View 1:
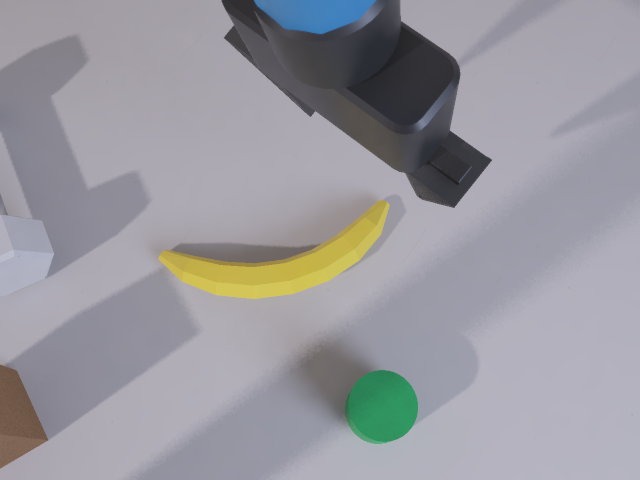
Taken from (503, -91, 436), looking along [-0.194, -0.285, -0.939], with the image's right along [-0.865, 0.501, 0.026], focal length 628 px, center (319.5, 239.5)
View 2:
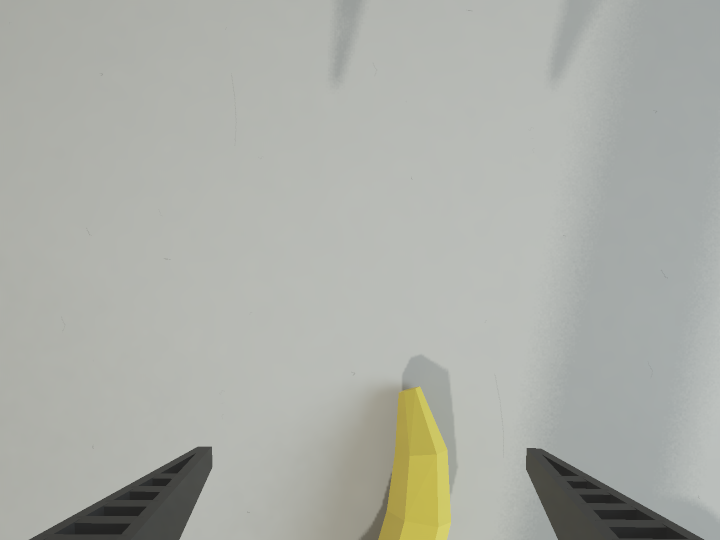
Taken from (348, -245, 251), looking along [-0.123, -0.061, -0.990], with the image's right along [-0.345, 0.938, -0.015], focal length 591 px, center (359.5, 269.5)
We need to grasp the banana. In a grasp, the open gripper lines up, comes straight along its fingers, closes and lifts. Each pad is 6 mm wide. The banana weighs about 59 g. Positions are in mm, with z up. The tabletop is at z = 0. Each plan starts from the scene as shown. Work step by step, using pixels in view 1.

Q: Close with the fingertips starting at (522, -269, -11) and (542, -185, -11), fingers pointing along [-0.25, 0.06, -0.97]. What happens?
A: Open fingertips: (162, 263) and (187, 375)
Their height above the table: -11 mm
Way in: a finger hits the table at (175, 376).
Answer: A finger hits the table on the way in.

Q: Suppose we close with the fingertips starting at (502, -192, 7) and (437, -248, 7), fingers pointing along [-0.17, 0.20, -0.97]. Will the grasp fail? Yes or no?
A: Open fingertips: (231, 334) and (274, 224)
Their height above the table: 7 mm
Way in: clear.
The fingers overlap it by 17 mm from their tips.
Width at the pads: 28 mm
Once gripped, the pads press on it about 10° from head-on.
Weight: about 59 g
Center of mass: (285, 264)
The pads can hold that.
Answer: No
